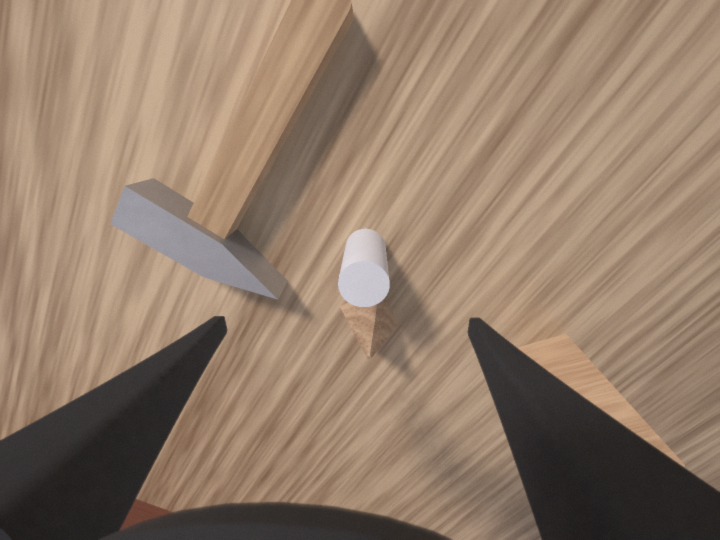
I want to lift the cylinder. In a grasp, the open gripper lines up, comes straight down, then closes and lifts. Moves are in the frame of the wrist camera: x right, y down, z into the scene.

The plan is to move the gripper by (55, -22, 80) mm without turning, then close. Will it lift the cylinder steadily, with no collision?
No.
